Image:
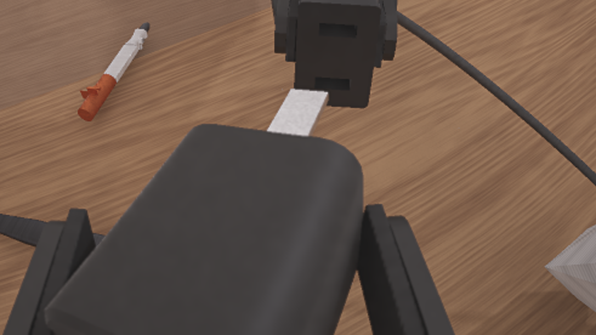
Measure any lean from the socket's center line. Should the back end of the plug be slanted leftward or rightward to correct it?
It should be slanted rightward.
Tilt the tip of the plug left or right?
Left
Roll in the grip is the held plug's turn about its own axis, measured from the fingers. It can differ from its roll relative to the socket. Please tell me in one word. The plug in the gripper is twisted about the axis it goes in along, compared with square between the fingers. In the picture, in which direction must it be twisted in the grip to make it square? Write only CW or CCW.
CW
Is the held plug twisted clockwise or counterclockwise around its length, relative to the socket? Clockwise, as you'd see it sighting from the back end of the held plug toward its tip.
Counterclockwise
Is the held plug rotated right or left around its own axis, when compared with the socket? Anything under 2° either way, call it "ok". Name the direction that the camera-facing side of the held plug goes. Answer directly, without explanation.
Left
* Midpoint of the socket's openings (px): (335, 58)
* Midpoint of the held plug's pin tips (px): (313, 123)
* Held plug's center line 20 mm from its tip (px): (272, 206)
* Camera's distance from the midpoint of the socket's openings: 10.8 cm
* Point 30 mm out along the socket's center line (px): (334, 152)
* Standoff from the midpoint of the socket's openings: 22 mm
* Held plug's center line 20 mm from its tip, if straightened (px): (306, 208)
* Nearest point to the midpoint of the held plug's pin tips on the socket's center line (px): (335, 122)
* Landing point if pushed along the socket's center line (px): (317, 59)
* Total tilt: 14°
